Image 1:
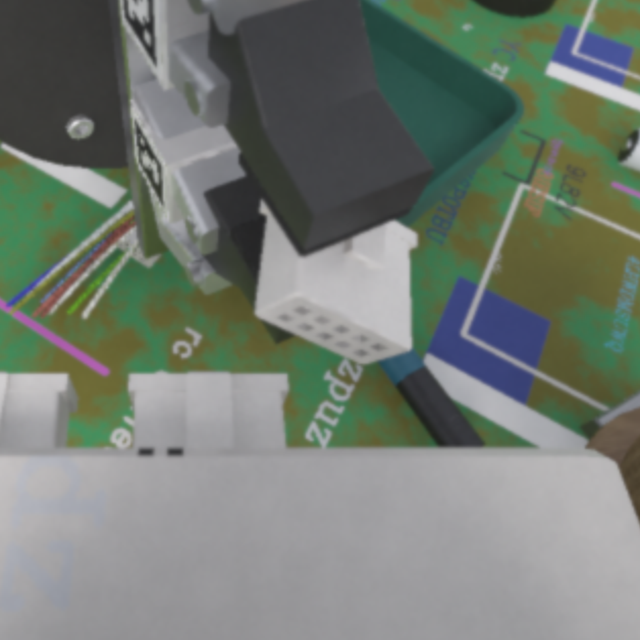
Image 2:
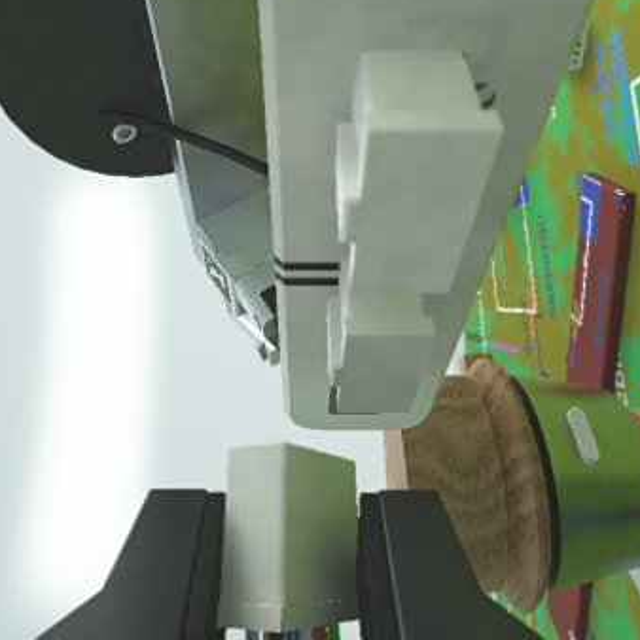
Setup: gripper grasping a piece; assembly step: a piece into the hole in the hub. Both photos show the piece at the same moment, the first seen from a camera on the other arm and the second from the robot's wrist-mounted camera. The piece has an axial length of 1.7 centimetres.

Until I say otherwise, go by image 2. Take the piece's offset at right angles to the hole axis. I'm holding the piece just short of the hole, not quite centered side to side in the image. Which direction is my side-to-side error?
Leftward.

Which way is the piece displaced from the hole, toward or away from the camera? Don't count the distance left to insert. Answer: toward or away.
toward

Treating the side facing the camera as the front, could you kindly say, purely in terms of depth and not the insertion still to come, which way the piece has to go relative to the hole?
Toward the back

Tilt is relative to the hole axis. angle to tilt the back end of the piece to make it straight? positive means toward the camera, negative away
+10°
